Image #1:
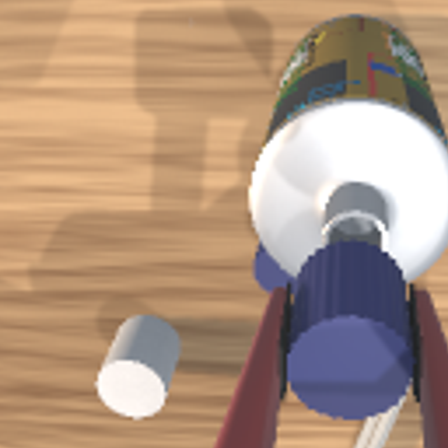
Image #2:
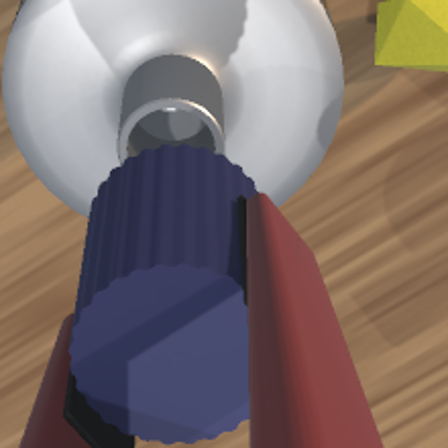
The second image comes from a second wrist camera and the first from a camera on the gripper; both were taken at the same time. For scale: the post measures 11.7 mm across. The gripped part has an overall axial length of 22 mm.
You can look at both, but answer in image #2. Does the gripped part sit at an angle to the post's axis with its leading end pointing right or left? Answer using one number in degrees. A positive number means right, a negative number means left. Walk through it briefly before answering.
Leading end at (178, 225)
20 mm back along its center line: (175, 342)
If it were straight, that would be at (175, 342)
The difference has a component of 0.0 px left
At about 12.26 px/mm, that's 0.0 / 12.26 = 0.0 mm
Its back end leans asin(0.0 / 20) = 0° that way
So: 0
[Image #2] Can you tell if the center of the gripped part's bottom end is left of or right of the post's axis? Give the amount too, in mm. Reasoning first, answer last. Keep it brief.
Leading end at (178, 225), post at (171, 148)
Gap along the axis ≈ 17.5 mm
Pushed straight on, it lands at (179, 147)
Its miss has a component of 8.7 px right
Scale that way ≈ 9.28 px/mm
Offset = 8.7 / 9.28 = 0.9 mm
So: right, 0.9 mm
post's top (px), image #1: (355, 241)
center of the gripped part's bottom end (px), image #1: (350, 289)
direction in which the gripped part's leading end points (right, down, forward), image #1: [-0.01, -0.37, 0.93]
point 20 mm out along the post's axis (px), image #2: (167, 239)
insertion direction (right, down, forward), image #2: [-0.01, -0.37, 0.93]
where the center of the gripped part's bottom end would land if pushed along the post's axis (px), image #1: (350, 239)
